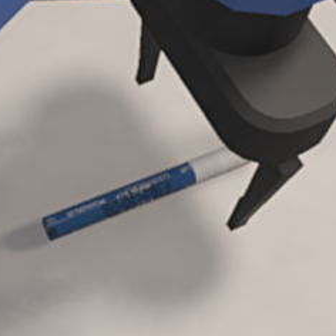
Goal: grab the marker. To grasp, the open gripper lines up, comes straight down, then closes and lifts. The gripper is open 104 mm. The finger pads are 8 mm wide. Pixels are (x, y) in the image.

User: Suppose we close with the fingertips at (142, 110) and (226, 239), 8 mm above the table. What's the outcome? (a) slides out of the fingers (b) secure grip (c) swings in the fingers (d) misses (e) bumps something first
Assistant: b
